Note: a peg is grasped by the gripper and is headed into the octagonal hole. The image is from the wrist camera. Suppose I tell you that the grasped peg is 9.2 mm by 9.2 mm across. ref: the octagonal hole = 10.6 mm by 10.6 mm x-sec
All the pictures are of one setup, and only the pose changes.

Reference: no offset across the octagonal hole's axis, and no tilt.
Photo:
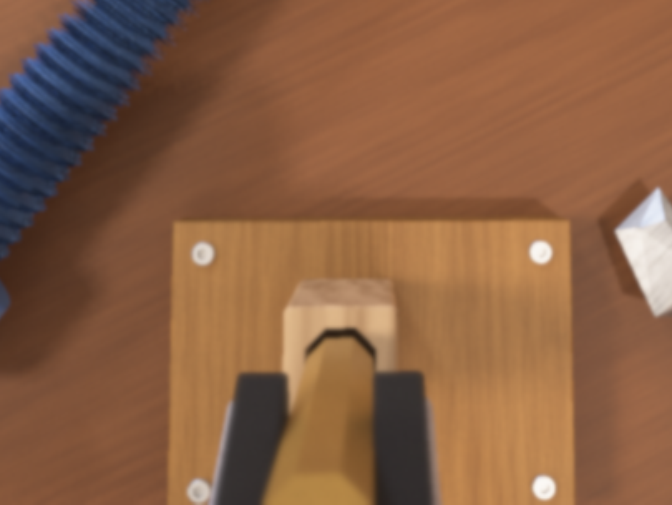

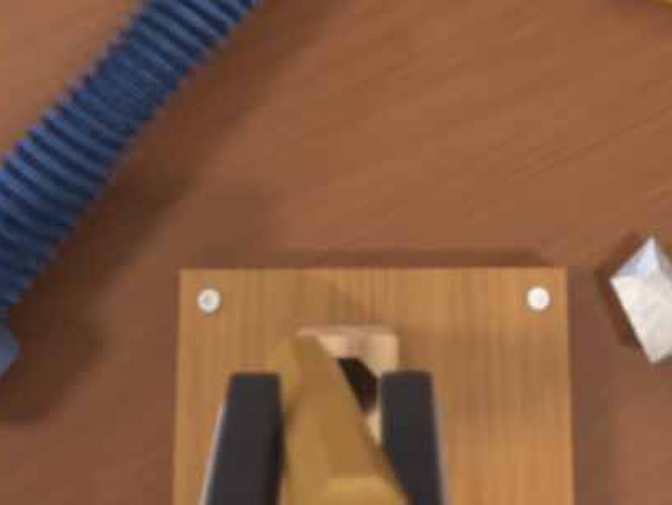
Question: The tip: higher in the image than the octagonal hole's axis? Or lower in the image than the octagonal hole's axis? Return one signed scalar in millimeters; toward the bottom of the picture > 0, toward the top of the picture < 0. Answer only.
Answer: -4.4
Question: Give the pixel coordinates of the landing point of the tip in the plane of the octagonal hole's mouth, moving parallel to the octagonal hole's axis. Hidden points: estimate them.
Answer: [305, 363]
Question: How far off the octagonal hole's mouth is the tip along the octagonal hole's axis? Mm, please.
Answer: Hard to tell from nearly end-on: probably 5 to 25 mm. A side view would settle it.

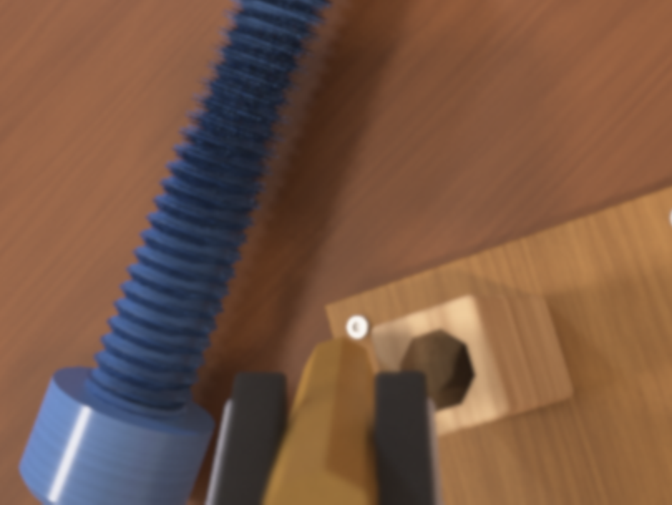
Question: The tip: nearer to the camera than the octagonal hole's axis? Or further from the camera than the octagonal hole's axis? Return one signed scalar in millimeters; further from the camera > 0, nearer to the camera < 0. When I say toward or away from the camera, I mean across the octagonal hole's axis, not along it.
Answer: 13.8
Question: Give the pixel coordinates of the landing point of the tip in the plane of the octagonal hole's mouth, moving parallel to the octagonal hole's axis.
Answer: [345, 371]
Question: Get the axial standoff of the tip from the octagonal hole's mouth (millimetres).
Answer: 2.1 mm
